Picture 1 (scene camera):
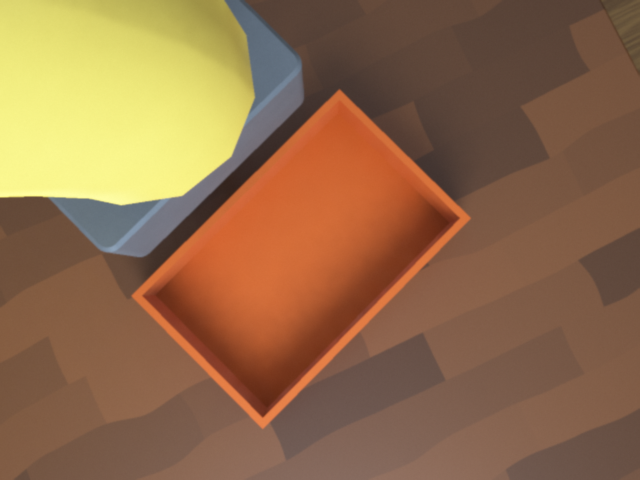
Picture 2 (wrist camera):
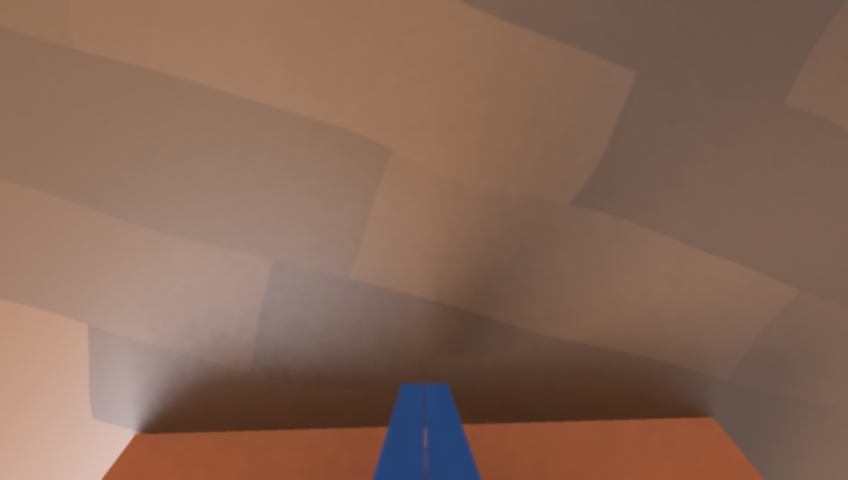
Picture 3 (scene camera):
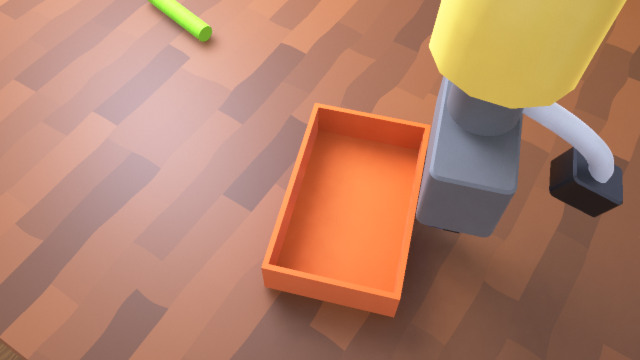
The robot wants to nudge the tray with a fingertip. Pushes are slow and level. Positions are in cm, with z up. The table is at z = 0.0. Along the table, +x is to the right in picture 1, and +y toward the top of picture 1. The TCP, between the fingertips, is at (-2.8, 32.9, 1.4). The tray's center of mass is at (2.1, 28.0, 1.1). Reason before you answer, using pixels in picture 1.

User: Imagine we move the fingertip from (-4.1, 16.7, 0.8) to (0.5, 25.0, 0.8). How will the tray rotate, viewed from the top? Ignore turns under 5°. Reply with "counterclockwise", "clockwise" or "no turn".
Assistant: Center of mass: (302, 258)
Path: (189, 463) to (273, 311)
The line of the push goes through the center of mass.
That leaves almost no lever to turn it.
Answer: no turn
